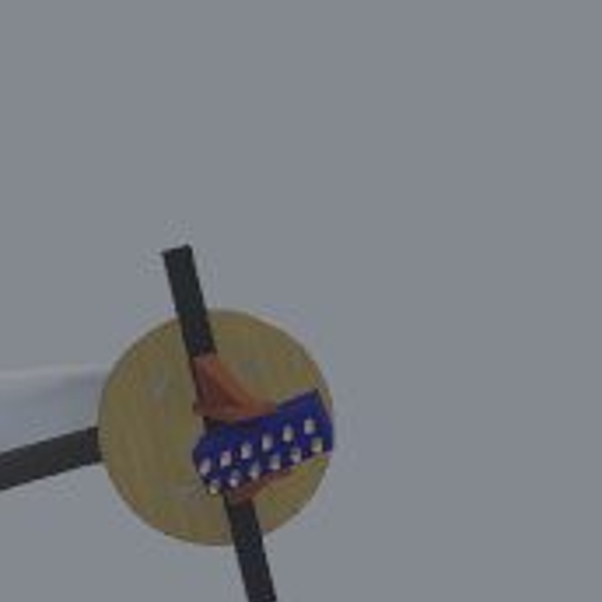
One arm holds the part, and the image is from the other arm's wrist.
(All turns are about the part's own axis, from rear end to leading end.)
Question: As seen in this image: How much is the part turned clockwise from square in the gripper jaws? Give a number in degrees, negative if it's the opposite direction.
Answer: -9.0
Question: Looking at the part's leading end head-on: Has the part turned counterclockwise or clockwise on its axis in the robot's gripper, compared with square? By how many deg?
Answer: 9.0° counterclockwise
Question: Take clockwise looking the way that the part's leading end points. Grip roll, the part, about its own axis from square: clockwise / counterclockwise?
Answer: Clockwise
